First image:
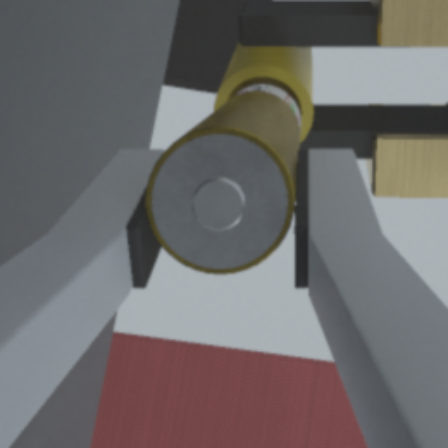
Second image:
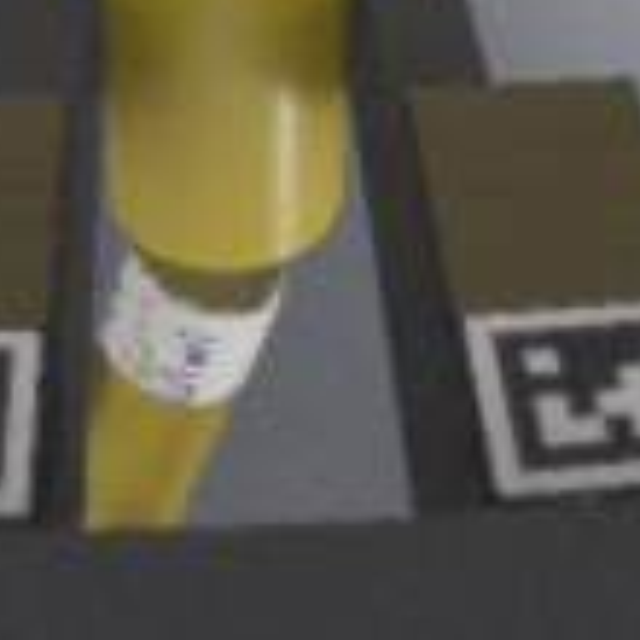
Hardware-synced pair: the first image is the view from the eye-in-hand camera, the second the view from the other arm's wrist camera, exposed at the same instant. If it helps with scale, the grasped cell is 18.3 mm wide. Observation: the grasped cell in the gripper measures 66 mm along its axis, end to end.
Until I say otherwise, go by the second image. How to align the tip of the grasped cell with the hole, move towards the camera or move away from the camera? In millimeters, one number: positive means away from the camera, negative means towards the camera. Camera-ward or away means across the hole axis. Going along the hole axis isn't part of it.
+1
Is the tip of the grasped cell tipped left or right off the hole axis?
Right
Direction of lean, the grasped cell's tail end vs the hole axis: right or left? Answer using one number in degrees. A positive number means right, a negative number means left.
-16.3
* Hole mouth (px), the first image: (263, 112)
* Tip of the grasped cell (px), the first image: (262, 123)
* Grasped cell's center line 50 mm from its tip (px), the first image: (235, 172)
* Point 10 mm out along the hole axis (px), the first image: (260, 129)
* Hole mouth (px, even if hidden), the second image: (225, 190)
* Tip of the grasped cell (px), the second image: (211, 257)
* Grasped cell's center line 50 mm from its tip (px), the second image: (111, 505)
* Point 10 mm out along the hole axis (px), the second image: (225, 254)
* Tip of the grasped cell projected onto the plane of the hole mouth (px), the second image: (210, 194)
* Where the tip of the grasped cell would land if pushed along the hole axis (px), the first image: (265, 106)
